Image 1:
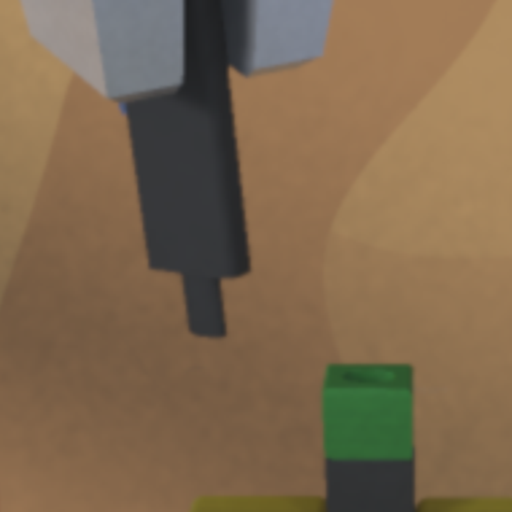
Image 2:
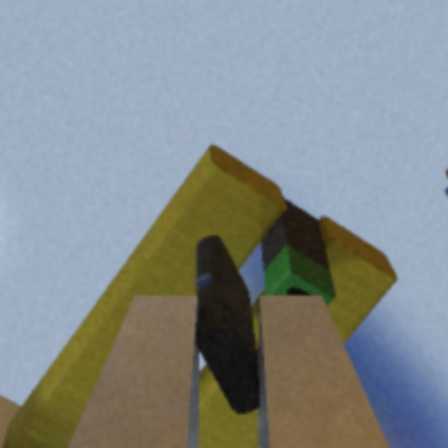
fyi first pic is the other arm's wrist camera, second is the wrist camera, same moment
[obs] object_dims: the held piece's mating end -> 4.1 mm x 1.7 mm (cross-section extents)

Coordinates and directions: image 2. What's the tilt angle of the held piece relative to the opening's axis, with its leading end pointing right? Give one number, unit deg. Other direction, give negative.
-2
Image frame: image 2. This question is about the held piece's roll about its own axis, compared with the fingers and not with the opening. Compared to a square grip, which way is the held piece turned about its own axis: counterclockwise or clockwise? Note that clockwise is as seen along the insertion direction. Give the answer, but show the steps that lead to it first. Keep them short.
Across its leading end, its midline runs from (216, 255) to (227, 249)
Square in the fingers, that would run from (215, 252) to (228, 252)
So it's rolled about 26° counterclockwise
Final answer: counterclockwise
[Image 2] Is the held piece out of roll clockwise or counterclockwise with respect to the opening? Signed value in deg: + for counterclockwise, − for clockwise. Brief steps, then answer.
Across its leading end, its midline runs from (216, 255) to (227, 249)
Matched to the opening, that would run from (218, 257) to (225, 247)
So it's rolled about 29° clockwise
Final answer: -29
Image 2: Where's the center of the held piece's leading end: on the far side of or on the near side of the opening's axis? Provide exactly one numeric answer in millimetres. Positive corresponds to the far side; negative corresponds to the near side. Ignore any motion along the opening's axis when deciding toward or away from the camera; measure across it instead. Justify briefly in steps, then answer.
Image 2: leading end at (222, 252), opening at (301, 297)
Image 1: leading end at (208, 334), opening at (368, 376)
Let g be the gap along the axis, d the offset away from image 2's camera, and s the offset to the right in image 2
s ≈ -10.0 mm
In image 2 it looks -7.3 mm out along the axis: 0.54 g + 0.84 d + 0.06 s = -7.3
In image 1 it looks 4.0 mm out along the axis: 0.89 g - 0.36 d + 0.27 s = 4.0
Solving: g = 3.4 mm, d = -10.2 mm
Final answer: -10.2
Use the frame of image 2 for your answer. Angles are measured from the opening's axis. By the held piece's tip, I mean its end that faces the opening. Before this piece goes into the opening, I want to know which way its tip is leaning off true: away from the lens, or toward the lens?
Away from the lens
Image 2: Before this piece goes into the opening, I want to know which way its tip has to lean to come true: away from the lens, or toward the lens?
Toward the lens
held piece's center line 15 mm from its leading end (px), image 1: (186, 164)
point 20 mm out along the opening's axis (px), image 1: (362, 158)
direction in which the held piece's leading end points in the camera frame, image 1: [0.05, 0.89, 0.45]
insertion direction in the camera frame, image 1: [0.00, 0.83, 0.55]
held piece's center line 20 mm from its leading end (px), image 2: (226, 322)
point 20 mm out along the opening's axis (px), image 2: (316, 389)
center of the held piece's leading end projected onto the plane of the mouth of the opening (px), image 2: (221, 239)
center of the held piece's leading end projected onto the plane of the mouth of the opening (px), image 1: (211, 368)
